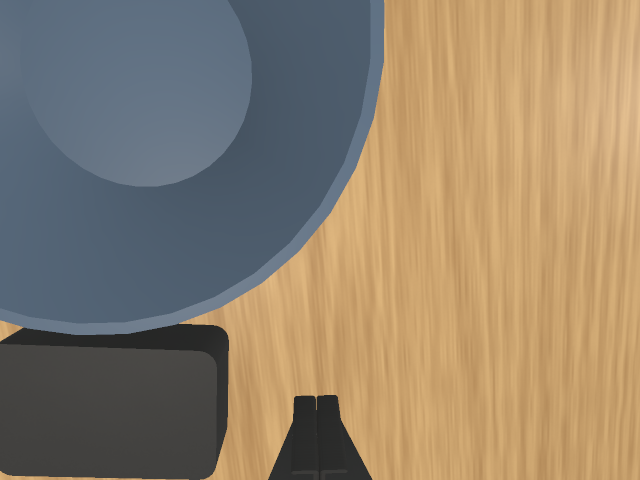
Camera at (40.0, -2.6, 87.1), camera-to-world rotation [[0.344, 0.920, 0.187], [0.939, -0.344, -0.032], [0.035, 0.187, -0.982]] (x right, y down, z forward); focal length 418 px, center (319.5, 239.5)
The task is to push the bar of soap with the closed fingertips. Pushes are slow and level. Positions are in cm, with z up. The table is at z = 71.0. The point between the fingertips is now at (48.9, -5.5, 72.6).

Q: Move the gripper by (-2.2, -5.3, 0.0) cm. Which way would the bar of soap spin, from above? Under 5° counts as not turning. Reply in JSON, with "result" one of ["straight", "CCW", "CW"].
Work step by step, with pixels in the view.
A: The push goes from (316, 408) to (163, 404).
In the view, it goes mostly left.
The center of mass is at (118, 396). Projected to the push's height, it's at (113, 402).
The push's line passes through the center of mass.
Pushing left, through the center of mass, slides it with almost no turn.
Answer: {"result": "straight"}
